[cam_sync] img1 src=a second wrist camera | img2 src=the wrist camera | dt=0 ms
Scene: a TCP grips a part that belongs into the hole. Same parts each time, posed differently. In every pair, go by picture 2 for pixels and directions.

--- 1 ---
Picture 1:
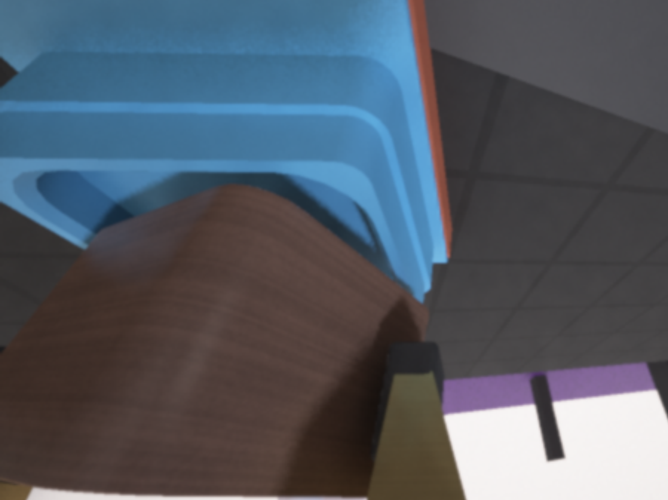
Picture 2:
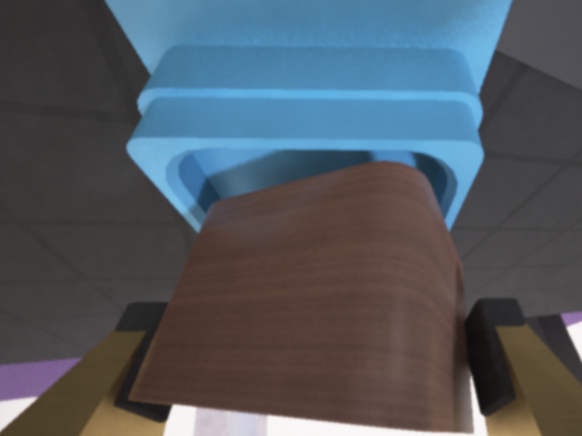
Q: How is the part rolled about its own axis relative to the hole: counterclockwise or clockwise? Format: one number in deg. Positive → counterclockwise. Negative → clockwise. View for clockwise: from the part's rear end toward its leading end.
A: 25

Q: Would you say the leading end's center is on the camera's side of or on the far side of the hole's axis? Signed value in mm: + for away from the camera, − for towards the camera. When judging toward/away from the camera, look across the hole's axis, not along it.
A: -1

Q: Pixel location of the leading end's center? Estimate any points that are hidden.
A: (346, 246)

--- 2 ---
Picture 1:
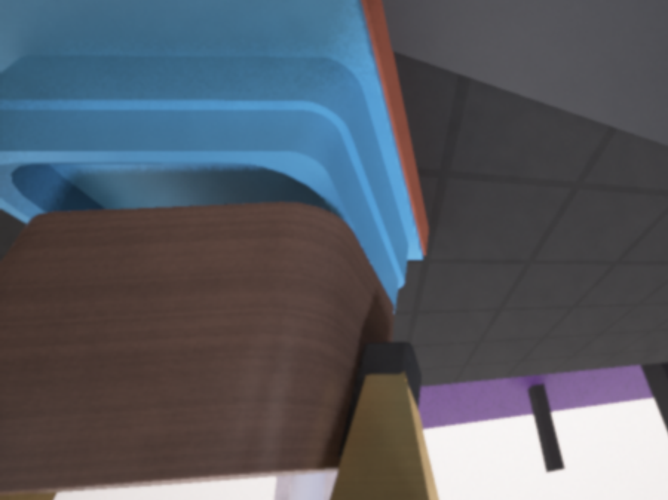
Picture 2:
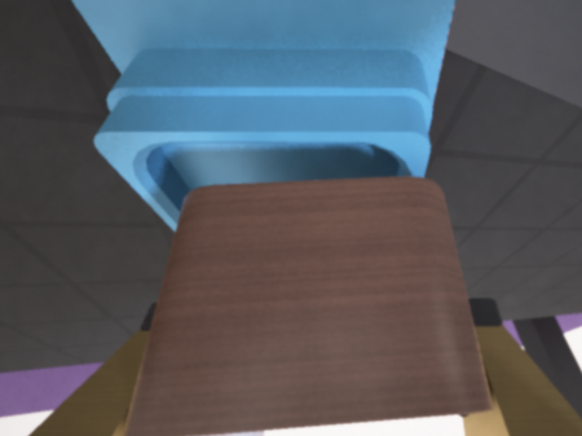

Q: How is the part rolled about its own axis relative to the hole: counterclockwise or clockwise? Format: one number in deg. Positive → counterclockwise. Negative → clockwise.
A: 0

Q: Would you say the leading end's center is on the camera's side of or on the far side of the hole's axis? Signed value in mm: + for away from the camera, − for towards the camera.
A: -5

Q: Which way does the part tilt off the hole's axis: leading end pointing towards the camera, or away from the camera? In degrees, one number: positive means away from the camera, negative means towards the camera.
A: -3

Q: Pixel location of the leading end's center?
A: (326, 244)

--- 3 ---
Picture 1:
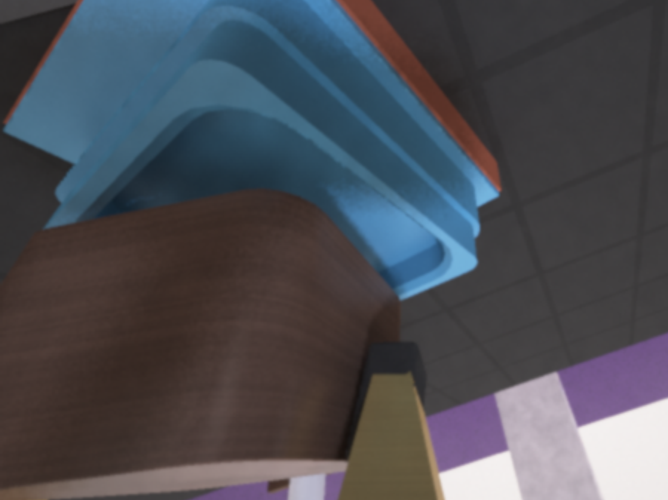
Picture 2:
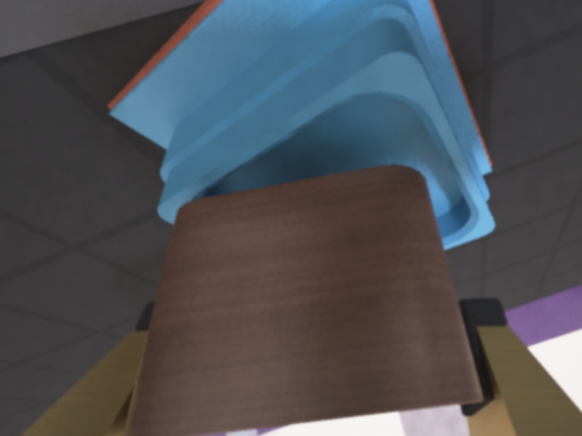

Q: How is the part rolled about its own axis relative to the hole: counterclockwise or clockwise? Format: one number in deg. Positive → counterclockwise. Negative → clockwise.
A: -23

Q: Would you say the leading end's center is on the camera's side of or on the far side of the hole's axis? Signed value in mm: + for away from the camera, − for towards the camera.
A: 2

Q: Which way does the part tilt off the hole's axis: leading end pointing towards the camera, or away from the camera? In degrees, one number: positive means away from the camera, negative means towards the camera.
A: -3

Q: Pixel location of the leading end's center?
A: (324, 245)

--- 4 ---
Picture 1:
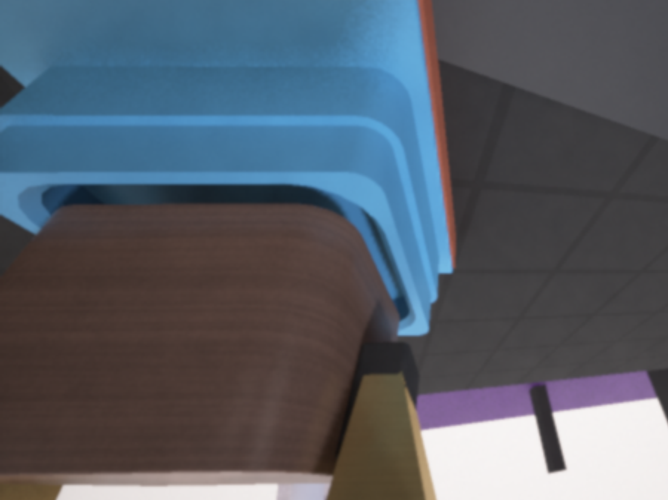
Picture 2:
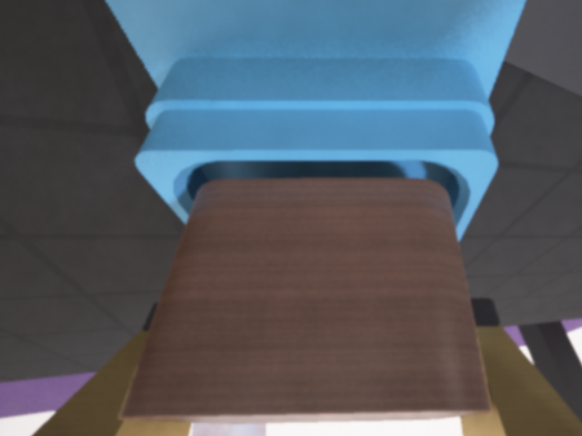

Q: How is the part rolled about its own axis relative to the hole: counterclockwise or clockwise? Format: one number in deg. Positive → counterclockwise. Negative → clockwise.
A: 0

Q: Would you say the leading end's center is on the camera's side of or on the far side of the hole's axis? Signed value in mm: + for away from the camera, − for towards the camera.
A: 0

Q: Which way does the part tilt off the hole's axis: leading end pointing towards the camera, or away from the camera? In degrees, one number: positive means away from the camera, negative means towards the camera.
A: 0

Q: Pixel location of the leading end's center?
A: (332, 246)

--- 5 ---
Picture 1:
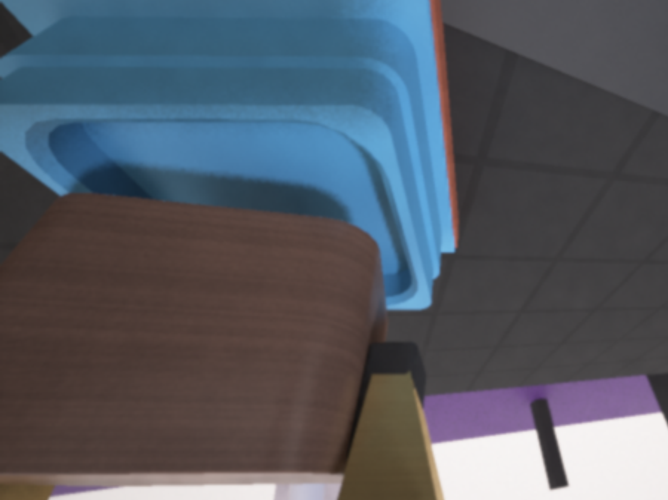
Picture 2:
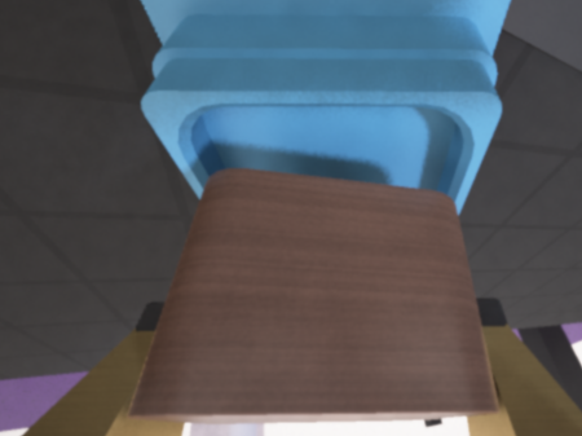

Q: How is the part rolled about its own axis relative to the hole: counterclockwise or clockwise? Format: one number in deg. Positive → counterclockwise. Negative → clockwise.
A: -10

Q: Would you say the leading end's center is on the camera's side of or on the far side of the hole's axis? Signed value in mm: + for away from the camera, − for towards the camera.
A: 6

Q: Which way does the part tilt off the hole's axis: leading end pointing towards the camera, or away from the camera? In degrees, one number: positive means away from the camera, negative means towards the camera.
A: -2

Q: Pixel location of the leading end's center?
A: (330, 246)
